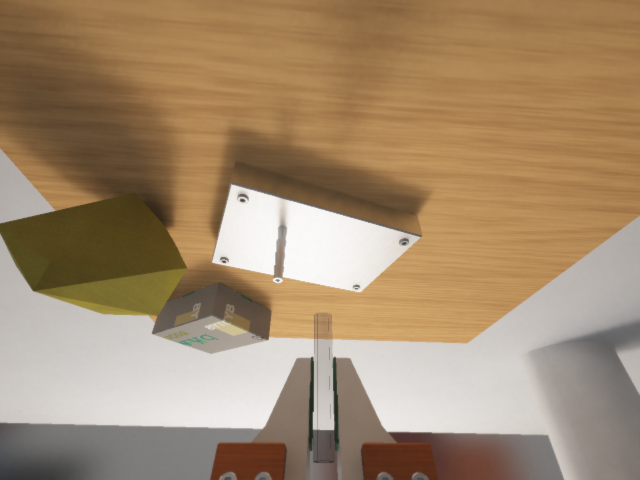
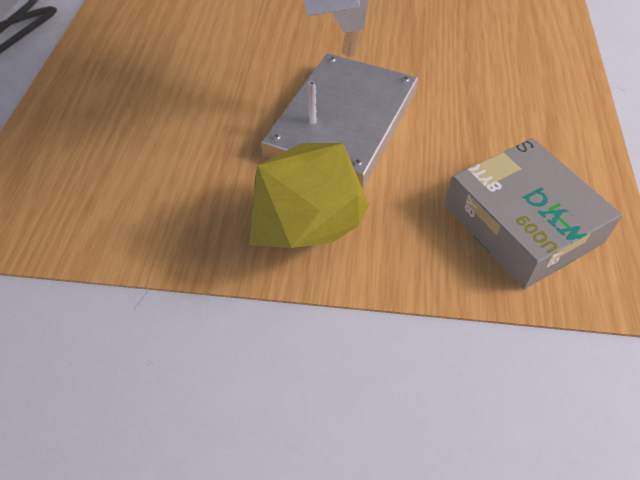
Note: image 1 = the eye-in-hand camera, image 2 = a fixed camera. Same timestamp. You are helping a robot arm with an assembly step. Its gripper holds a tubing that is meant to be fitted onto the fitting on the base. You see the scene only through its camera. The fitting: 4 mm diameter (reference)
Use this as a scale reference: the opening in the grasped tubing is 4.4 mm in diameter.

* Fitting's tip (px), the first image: (277, 280)
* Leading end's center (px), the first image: (322, 314)
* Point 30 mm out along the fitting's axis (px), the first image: (269, 369)
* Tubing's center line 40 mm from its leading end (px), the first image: (323, 436)
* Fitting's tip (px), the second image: (311, 83)
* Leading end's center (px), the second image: (349, 53)
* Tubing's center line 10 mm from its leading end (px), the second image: (352, 34)
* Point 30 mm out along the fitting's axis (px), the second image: (310, 25)
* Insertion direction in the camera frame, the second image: [0.01, 0.60, 0.80]
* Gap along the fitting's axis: 5.4 mm
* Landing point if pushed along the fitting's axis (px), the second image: (348, 62)
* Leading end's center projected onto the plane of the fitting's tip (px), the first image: (322, 302)
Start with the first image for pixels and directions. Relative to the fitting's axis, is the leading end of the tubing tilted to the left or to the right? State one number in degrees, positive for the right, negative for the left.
-1
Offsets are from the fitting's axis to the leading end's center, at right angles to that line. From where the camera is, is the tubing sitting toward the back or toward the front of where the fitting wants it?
back
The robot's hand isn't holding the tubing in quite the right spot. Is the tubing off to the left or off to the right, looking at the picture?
It's off to the right.
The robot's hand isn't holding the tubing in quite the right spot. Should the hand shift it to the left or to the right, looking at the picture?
It should shift it to the left.
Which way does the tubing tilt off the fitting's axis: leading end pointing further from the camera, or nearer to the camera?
Nearer
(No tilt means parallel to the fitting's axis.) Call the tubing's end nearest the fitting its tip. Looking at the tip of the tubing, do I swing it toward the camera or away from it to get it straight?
Away
